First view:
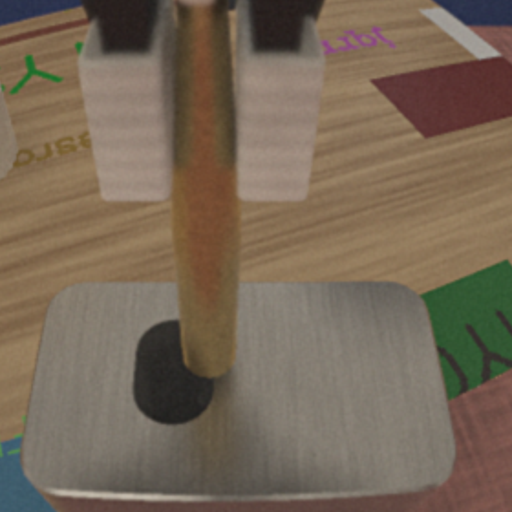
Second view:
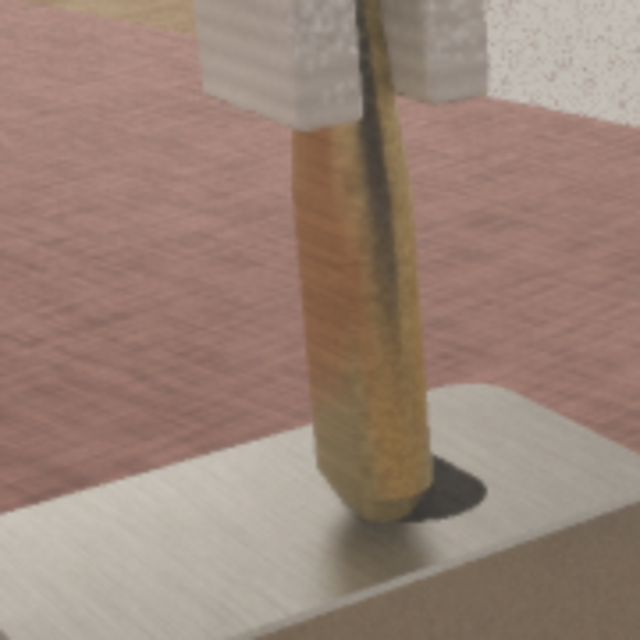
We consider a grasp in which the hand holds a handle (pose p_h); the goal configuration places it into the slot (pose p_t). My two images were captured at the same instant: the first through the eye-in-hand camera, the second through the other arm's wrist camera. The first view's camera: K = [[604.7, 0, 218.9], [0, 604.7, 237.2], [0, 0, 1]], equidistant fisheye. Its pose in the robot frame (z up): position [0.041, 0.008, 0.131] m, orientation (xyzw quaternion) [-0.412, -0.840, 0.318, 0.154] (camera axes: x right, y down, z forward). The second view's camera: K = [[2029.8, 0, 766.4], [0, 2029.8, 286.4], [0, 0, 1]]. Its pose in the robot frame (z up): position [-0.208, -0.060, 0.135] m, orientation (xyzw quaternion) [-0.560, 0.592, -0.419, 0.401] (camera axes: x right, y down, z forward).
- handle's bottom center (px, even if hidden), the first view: (210, 347)
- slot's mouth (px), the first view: (173, 369)
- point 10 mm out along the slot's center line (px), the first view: (169, 340)
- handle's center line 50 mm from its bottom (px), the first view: (204, 121)
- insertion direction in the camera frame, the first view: [0.00, 0.66, 0.75]
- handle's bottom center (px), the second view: (376, 505)
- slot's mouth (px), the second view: (407, 484)
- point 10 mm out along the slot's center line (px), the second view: (401, 403)
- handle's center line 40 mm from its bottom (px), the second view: (348, 156)
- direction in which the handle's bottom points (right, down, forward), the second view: [0.01, 0.94, 0.33]
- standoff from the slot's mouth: 0.9 mm
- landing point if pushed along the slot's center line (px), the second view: (377, 512)
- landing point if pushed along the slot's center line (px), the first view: (210, 350)
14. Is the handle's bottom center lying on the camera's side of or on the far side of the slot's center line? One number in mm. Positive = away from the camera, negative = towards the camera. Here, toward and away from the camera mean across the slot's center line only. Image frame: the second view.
-6.6
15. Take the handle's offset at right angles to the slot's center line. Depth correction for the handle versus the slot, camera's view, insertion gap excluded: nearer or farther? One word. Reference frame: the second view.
farther
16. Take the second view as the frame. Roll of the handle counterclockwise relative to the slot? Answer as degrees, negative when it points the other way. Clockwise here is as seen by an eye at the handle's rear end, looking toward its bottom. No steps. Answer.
0.0
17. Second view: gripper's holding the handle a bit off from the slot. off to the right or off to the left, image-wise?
to the left
